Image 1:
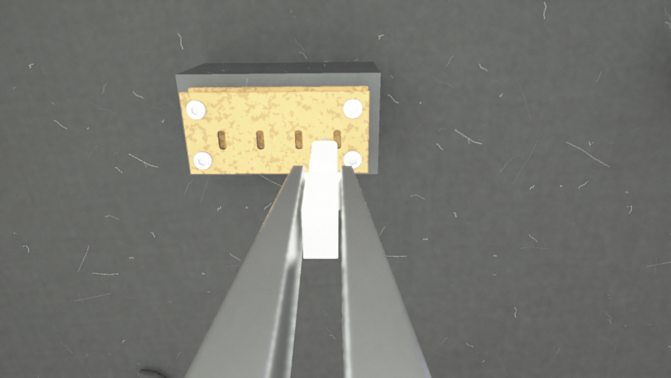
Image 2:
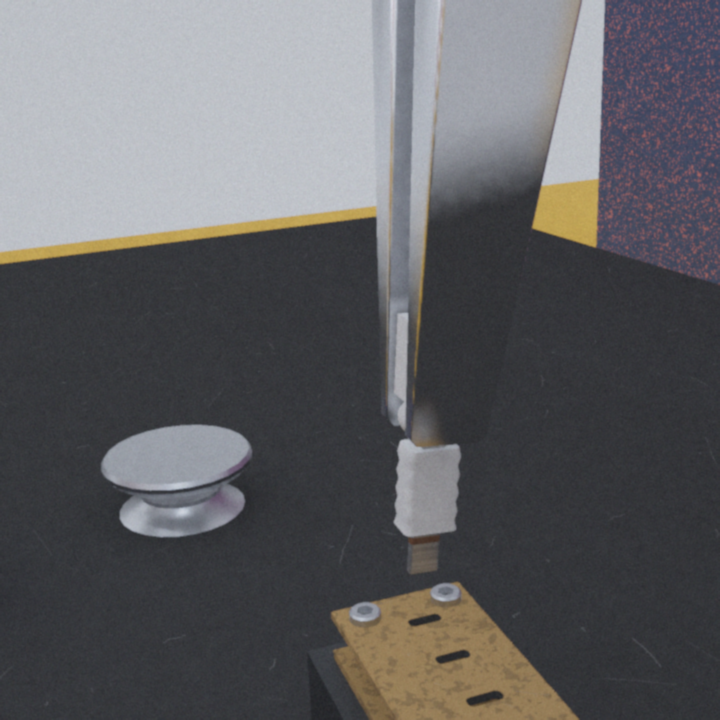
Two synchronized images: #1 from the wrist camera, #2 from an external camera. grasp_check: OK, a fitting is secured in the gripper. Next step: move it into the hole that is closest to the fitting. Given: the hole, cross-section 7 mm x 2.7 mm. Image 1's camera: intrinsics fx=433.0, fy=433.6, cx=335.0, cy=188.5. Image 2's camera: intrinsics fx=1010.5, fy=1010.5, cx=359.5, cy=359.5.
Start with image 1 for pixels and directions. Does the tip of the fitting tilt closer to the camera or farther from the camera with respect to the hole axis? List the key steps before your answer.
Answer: Tip at [325, 146]
50 mm back along its center line: [320, 232]
If it were straight, that would be at [317, 215]
The difference has a component of 17.4 px farther from the camera
At about 4.21 px/mm, that's 17.4 / 4.21 = 4.1 mm
Its back end leans asin(4.1 / 50) = 5° that way, so its tip points closer to the camera
Answer: Closer
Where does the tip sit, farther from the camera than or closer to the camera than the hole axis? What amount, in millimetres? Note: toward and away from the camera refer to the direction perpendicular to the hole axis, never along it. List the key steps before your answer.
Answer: Image 1: tip at [325, 146], hole at [337, 139]
Image 2: tip at [422, 570], hole at [424, 620]
Let g be the gap along the axis, d the offset away from image 1's camera, and s the offset to the right in image 1
s ≈ -3.8 mm
In image 1 it looks 2.2 mm out along the axis: 0.28 g + 0.96 d + 0.04 s = 2.2
In image 2 it looks 9.4 mm out along the axis: 0.83 g + 0.17 d + 0.52 s = 9.4
Solving: g = 14.0 mm, d = -1.6 mm
Answer: 1.6 mm closer
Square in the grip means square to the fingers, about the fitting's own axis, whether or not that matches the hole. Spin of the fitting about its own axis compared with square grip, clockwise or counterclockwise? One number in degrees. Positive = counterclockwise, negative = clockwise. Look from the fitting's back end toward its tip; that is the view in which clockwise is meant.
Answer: 0
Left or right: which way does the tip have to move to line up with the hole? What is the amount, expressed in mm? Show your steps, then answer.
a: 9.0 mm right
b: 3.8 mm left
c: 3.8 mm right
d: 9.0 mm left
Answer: Tip at [325, 146], hole at [337, 139]
Gap along the axis ≈ 13.9 mm
Pushed straight in, it lands at [326, 134]
Its miss has a component of 10.9 px left
Scale that way ≈ 2.88 px/mm
Offset = 10.9 / 2.88 = 3.8 mm
Answer: c
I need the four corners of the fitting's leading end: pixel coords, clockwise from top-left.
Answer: [322, 137], [328, 137], [328, 155], [322, 155]
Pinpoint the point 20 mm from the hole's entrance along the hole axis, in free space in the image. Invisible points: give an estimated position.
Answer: [336, 157]
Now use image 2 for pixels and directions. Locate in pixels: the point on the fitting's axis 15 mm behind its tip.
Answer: [426, 499]
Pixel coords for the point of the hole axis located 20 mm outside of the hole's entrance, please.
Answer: [422, 532]
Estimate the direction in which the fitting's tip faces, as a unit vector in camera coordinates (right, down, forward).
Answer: [-0.03, 0.96, 0.29]
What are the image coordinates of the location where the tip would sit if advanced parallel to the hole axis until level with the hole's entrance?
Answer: [423, 631]
